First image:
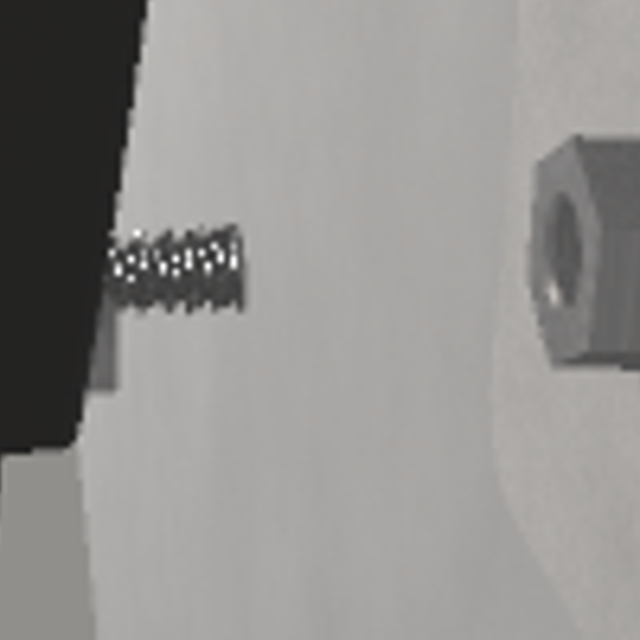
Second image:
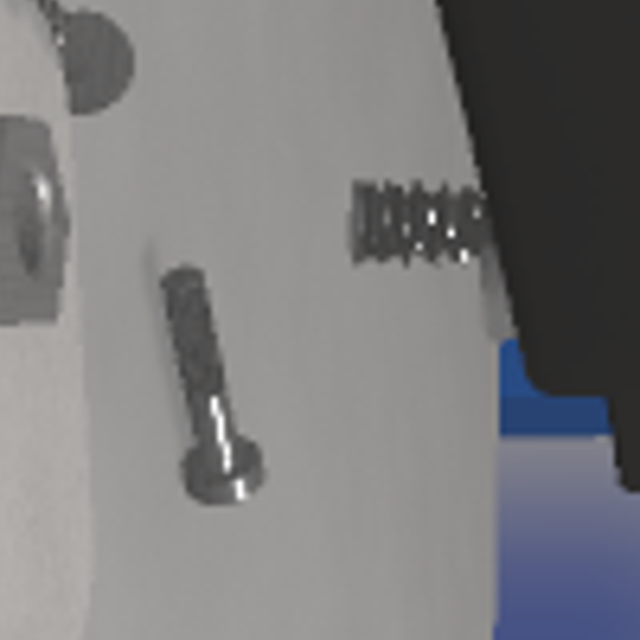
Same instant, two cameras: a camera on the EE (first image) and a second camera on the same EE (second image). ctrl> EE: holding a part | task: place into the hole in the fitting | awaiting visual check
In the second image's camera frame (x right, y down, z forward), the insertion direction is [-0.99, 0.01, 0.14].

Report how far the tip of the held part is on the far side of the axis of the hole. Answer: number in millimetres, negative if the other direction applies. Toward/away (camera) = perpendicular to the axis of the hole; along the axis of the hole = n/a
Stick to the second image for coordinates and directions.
+1.7
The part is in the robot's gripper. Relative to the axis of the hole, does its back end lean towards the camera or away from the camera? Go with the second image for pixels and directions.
Away
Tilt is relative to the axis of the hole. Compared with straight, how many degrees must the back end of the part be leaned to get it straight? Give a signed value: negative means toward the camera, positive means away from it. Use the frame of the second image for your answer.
-6°
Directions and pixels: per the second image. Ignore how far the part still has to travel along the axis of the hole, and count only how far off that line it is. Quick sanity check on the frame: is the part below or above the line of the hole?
Below
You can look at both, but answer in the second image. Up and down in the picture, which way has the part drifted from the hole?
Down
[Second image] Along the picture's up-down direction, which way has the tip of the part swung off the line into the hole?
Upward
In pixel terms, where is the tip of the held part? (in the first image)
[242, 267]
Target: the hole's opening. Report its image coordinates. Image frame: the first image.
[561, 253]
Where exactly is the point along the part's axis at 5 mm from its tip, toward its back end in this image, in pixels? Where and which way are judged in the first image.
[165, 273]
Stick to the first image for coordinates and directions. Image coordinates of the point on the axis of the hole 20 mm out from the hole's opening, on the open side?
[265, 248]
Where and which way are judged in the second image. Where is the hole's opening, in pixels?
[34, 220]
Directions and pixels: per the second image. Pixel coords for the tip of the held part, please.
[353, 221]
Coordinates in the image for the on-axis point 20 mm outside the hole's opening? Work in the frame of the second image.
[328, 199]
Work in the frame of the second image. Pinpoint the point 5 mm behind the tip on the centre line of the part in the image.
[429, 223]
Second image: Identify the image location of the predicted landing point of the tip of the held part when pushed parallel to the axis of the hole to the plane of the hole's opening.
[43, 241]
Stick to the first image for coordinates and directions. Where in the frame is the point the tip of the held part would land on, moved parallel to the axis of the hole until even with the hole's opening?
[552, 272]
